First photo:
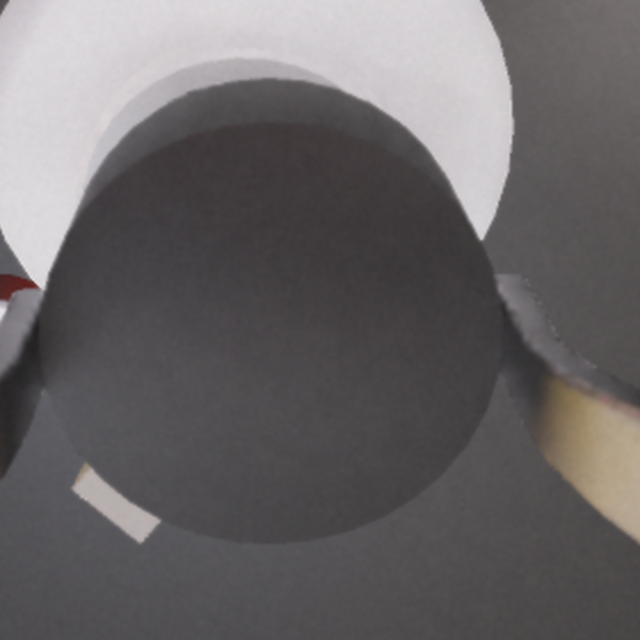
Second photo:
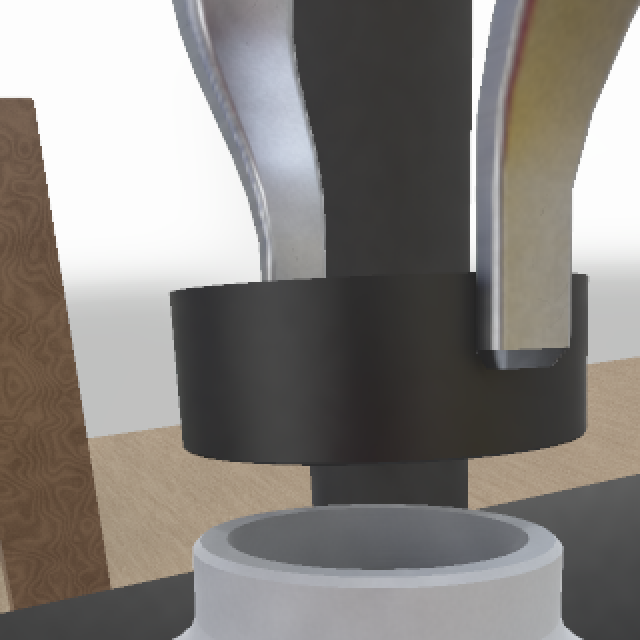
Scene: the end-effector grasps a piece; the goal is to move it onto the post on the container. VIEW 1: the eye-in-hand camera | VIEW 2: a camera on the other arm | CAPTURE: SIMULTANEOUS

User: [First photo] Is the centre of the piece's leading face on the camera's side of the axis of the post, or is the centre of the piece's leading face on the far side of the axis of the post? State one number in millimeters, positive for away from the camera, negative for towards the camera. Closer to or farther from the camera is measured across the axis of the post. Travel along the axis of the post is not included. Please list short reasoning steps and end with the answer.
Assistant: The first photo: leading end at (269, 271), post at (244, 213)
The second photo: leading end at (383, 435), post at (378, 533)
Let g be the gap along the axis, d the offset away from the first photo's camera, and s the offset to the right in the first photo
s ≈ 3.5 mm
In the first photo it looks 7.7 mm out along the axis: 0.41 g + 0.91 d - 0.03 s = 7.7
In the second photo it looks 13.4 mm out along the axis: 0.98 g + 0.09 d + 0.18 s = 13.4
Solving: g = 12.8 mm, d = 2.8 mm
=> 2.8
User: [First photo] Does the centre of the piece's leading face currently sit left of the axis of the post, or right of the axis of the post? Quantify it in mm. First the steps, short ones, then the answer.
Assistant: Leading end at (269, 271), post at (244, 213)
Gap along the axis ≈ 12.8 mm
Pushed straight on, it lands at (268, 230)
Its miss has a component of 23.8 px right
Scale that way ≈ 6.88 px/mm
Offset = 23.8 / 6.88 = 3.5 mm
=> Right, 3.5 mm
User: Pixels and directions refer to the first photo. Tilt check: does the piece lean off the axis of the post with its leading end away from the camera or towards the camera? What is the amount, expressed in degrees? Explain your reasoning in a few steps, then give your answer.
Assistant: Leading end at (269, 271)
10 mm back along its center line: (270, 306)
If it were straight, that would be at (270, 309)
The difference has a component of 3.2 px towards the camera
At about 7.17 px/mm, that's 3.2 / 7.17 = 0.4 mm
Its rear end leans asin(0.4 / 10) = 2° that way, so its leading end points away from the camera
=> Away, 2 deg
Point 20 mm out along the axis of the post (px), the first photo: (243, 279)
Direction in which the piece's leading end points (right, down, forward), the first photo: [-0.02, -0.24, 0.97]
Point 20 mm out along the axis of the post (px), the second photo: (378, 382)
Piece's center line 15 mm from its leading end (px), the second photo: (379, 322)
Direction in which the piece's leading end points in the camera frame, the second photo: [0.04, 0.97, 0.23]
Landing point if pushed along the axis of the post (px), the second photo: (383, 527)
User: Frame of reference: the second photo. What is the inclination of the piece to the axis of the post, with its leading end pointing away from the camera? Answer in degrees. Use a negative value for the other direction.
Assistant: 1
